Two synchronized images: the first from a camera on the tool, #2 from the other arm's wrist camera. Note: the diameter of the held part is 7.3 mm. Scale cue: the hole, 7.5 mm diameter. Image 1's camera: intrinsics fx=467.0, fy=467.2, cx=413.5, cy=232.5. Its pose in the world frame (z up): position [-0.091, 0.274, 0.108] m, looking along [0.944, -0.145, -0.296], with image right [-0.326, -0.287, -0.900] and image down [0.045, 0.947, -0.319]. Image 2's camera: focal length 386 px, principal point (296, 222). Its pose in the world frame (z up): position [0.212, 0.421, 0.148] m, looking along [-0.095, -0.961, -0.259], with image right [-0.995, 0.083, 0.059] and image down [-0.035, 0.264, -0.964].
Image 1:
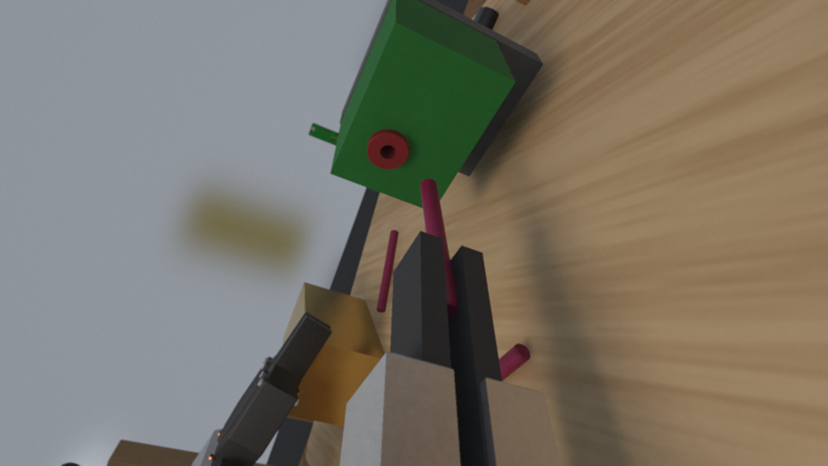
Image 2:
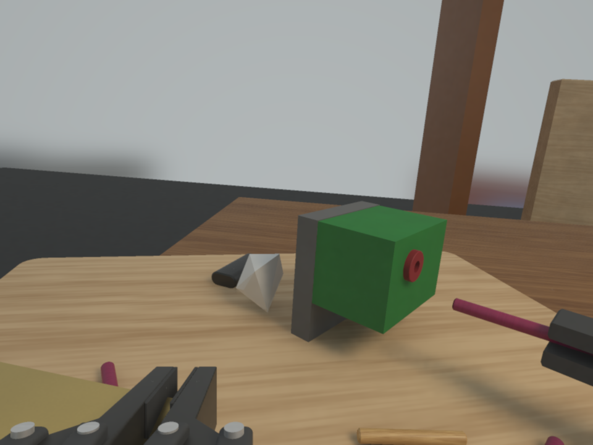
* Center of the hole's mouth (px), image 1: (388, 152)
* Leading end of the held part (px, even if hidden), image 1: (428, 184)
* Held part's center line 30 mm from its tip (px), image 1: (434, 225)
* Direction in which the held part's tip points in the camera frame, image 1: [-0.05, -0.60, 0.80]
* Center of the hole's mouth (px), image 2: (416, 266)
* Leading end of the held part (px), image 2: (453, 303)
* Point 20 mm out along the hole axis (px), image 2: (450, 276)
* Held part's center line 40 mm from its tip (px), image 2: (531, 328)
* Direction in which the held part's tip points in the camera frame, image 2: [-0.79, -0.21, 0.57]
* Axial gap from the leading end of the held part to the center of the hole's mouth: 23 mm
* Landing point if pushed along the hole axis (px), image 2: (416, 290)
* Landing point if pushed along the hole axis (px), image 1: (426, 157)
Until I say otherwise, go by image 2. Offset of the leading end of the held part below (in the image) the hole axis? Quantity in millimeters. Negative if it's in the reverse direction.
14
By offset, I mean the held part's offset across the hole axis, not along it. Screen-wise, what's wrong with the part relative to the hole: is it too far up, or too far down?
It's too far down on the screen.
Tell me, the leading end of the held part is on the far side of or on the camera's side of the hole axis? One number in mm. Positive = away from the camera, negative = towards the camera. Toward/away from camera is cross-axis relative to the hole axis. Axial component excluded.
11
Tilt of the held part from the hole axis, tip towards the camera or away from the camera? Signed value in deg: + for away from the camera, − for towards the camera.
-3
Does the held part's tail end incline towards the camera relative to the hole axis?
No
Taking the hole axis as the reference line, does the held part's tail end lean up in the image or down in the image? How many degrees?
Up, 1°
